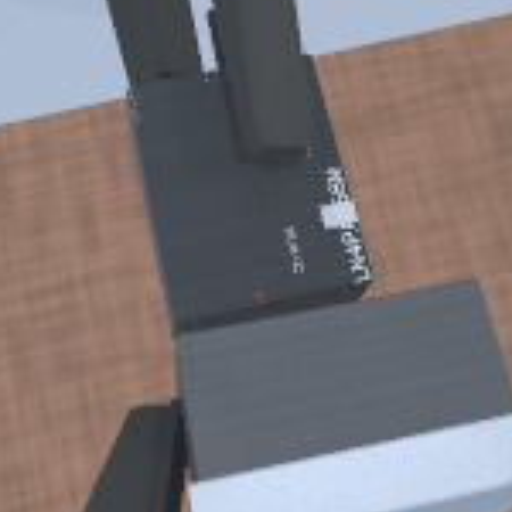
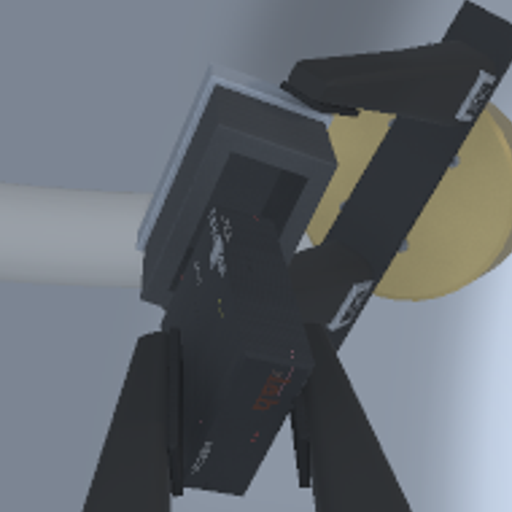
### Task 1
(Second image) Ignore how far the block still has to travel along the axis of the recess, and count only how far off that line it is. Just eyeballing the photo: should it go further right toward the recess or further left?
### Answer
It should go further right.

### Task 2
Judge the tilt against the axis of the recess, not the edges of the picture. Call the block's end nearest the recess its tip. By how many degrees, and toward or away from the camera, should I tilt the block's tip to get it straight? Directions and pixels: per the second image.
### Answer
5 degrees, away from the camera.

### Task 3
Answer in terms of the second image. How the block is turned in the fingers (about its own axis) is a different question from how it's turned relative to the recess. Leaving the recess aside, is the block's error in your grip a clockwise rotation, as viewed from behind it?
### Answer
Yes

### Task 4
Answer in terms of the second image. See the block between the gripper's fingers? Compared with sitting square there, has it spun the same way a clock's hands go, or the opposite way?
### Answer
It has spun the same way as a clock's hands, by 25°.

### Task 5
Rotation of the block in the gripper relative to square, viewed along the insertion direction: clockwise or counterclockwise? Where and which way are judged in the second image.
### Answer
Clockwise

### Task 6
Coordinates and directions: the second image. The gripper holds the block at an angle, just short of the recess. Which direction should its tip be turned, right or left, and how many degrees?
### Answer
Right, 5 degrees

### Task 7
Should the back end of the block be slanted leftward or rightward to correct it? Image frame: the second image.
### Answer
It should be slanted leftward.

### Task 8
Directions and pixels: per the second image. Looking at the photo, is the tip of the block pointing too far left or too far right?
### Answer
It's pointing too far left.

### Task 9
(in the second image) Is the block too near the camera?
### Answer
No

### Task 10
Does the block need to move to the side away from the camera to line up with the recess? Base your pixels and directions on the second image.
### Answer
No
